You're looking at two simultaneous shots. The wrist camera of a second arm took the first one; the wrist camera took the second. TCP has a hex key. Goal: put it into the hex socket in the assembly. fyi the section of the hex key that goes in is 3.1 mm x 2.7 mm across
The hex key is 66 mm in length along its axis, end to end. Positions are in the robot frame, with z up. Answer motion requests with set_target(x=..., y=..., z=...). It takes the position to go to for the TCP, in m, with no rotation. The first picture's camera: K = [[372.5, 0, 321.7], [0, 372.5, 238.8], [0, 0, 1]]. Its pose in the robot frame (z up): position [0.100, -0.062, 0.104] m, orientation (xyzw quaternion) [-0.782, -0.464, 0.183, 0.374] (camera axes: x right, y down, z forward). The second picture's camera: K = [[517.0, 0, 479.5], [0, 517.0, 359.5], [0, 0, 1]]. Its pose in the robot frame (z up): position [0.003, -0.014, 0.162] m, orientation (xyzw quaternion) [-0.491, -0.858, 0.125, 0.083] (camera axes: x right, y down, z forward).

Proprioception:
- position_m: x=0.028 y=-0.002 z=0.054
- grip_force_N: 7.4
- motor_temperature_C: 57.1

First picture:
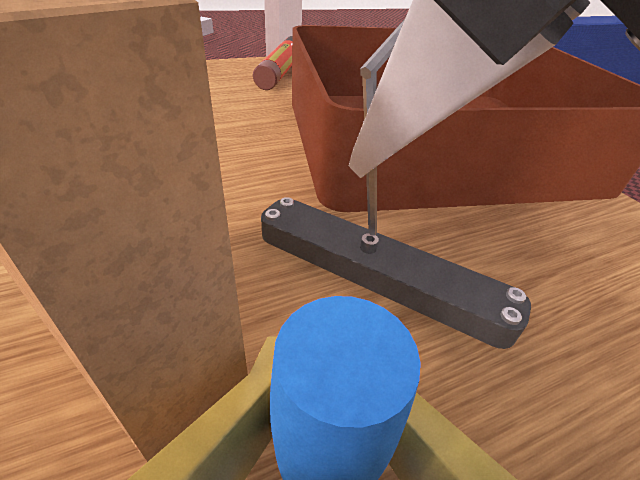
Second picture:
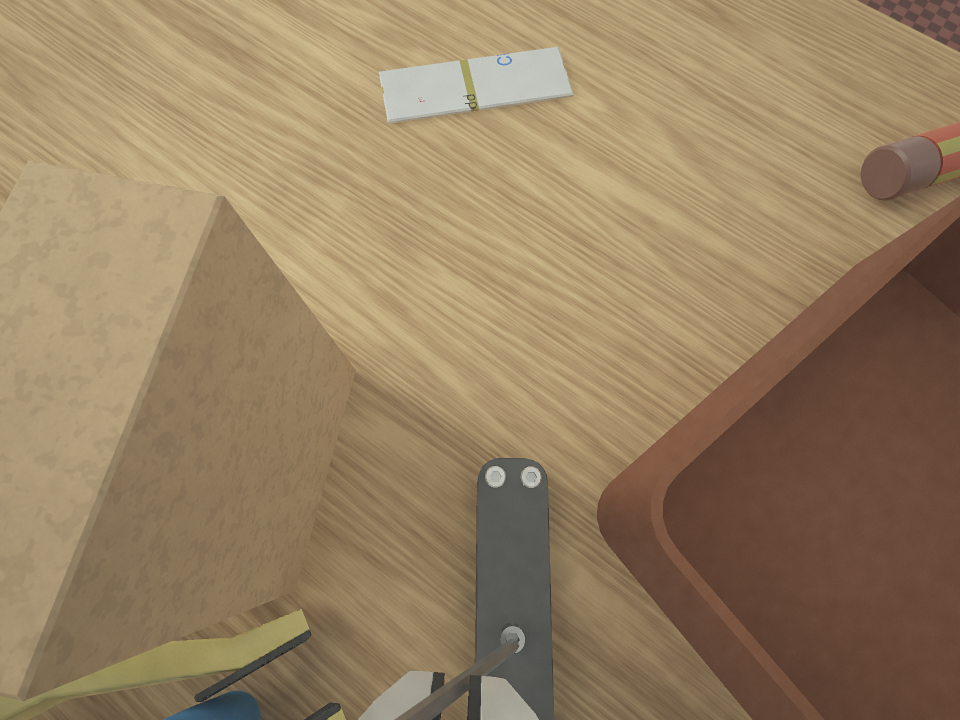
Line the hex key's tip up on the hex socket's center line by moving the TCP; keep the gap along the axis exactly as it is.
set_target(x=0.028, y=-0.002, z=0.054)
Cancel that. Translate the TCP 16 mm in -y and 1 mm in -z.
set_target(x=0.028, y=-0.018, z=0.053)
